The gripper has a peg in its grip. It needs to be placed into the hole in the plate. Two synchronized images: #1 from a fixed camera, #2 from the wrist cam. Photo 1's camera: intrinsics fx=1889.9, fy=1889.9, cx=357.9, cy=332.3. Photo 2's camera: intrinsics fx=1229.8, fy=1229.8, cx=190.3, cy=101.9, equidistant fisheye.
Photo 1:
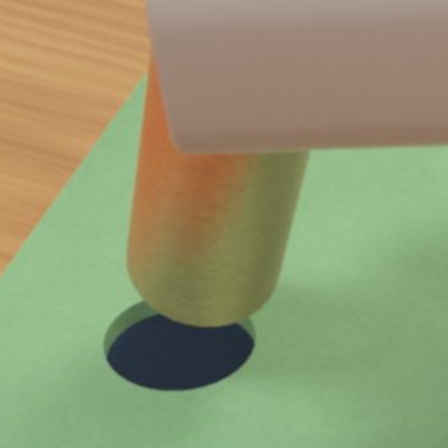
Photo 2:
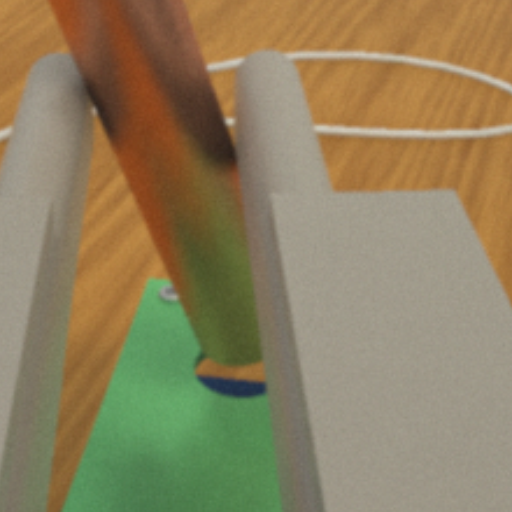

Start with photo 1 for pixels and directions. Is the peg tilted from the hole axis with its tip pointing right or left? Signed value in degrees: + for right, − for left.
-9
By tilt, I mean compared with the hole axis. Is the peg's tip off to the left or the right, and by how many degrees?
The left, 9°
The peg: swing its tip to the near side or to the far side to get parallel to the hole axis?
Near side
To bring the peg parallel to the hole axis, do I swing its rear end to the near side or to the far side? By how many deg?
19° to the far side
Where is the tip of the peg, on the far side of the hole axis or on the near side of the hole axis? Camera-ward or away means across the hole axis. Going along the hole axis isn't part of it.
Near side
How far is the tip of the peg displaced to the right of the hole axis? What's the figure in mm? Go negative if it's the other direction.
3.4
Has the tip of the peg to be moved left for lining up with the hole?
Yes
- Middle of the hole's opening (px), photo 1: (179, 340)
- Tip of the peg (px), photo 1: (203, 261)
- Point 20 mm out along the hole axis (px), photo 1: (164, 194)
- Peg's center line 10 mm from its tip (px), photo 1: (213, 206)
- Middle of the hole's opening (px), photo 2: (242, 366)
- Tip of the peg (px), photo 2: (245, 327)
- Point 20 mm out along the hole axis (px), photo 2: (244, 272)
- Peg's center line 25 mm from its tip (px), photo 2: (205, 226)
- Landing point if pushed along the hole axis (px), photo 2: (244, 379)
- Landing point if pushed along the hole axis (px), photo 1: (210, 340)
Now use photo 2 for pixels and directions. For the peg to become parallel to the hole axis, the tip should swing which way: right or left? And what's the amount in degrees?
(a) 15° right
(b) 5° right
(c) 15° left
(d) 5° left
c
